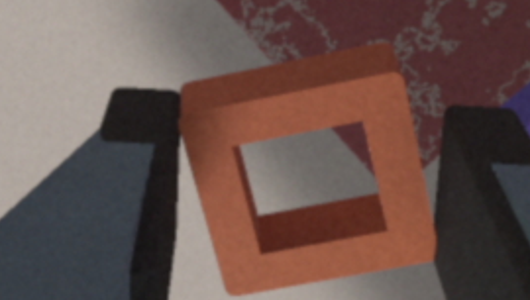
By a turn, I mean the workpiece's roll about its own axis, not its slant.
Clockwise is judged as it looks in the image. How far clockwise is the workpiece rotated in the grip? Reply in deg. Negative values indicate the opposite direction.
-15
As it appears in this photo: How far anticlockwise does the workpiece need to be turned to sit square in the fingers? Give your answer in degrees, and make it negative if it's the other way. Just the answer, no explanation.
-15
